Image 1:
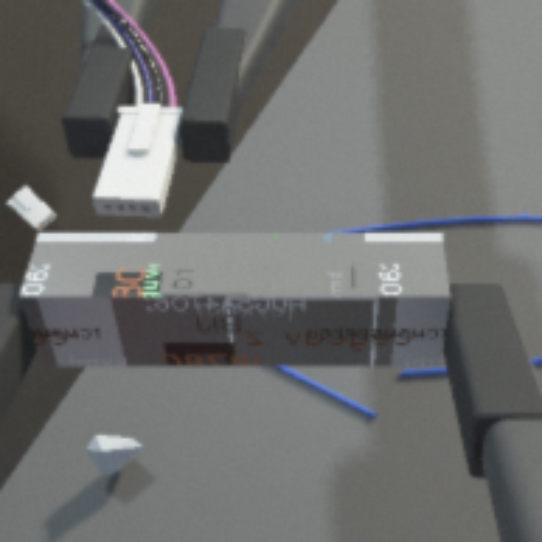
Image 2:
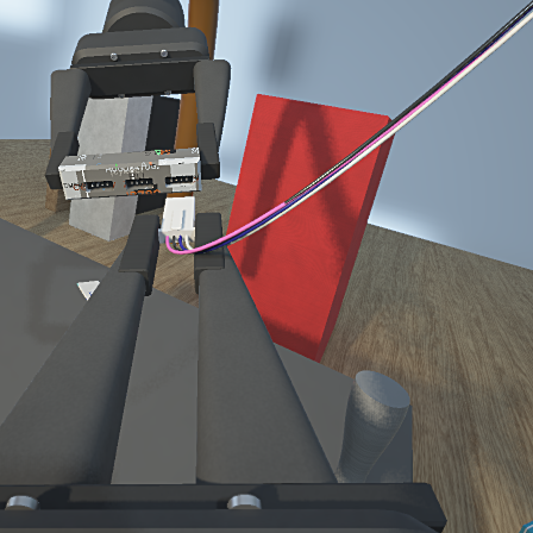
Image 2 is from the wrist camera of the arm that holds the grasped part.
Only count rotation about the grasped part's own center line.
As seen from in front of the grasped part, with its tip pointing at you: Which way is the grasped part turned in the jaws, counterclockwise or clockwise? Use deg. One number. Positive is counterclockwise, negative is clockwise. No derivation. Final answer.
-1
